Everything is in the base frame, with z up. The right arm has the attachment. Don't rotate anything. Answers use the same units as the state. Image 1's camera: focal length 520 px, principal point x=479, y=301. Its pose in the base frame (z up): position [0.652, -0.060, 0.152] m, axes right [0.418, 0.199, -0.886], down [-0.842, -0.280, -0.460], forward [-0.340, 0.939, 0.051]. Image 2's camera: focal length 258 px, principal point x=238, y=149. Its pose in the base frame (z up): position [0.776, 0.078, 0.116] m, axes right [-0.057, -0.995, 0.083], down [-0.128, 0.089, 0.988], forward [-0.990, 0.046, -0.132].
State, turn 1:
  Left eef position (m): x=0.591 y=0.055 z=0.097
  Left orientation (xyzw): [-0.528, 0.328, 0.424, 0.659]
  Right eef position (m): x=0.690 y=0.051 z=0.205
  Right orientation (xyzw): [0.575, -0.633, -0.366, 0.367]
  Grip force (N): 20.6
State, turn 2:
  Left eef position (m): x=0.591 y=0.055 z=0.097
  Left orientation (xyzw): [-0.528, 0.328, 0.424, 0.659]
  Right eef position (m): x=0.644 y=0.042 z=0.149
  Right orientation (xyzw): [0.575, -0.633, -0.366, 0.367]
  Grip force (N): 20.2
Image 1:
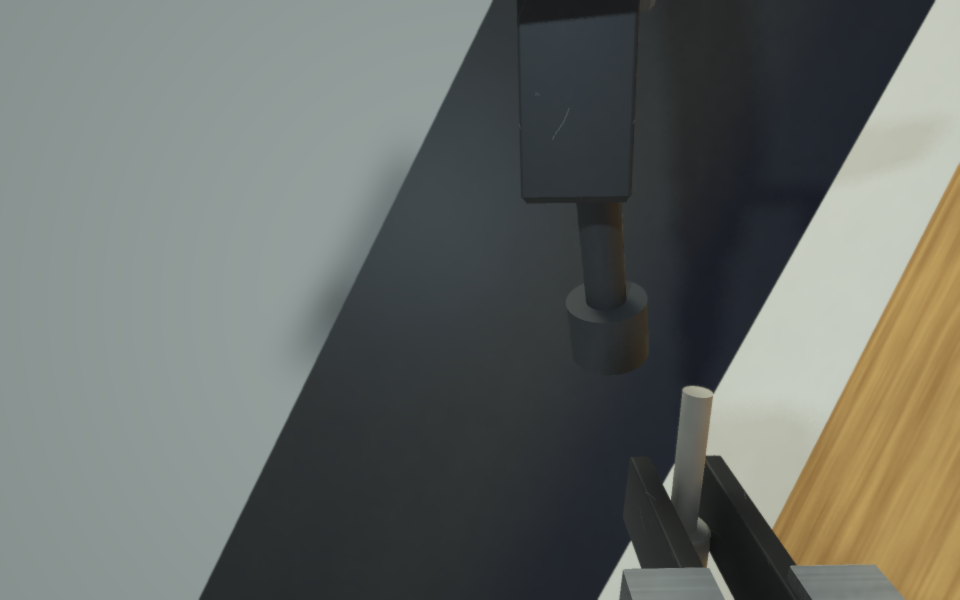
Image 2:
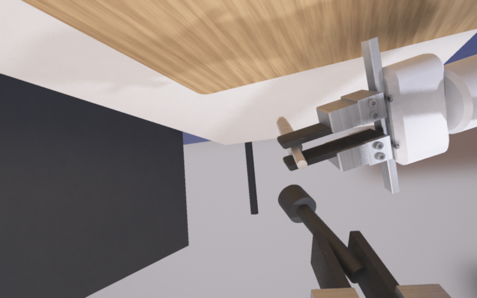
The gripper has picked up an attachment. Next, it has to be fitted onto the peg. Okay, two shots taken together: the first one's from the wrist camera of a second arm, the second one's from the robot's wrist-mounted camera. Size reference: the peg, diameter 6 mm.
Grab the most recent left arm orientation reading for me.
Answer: [-0.528, 0.328, 0.424, 0.659]

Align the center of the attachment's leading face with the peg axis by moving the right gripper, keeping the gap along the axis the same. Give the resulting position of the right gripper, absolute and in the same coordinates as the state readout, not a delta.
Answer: x=0.652 y=0.034 z=0.133
